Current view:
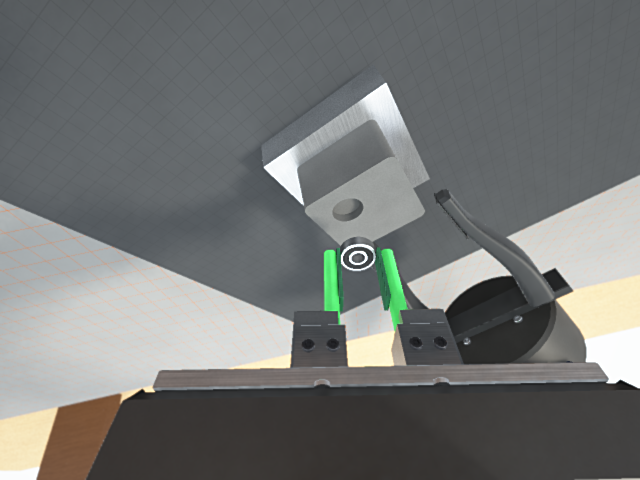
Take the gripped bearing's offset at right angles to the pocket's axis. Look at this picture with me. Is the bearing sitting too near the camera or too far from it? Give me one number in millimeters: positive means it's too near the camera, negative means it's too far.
+1.3 mm
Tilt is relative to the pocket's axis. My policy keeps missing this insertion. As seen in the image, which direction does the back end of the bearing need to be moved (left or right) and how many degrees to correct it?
Right, 6 degrees
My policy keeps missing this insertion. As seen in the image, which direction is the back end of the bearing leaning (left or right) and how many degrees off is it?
Left, 6 degrees
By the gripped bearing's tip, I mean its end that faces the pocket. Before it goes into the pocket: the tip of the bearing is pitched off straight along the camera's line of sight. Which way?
Away from the lens
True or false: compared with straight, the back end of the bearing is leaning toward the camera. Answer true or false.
true
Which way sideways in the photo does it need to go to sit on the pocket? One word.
right
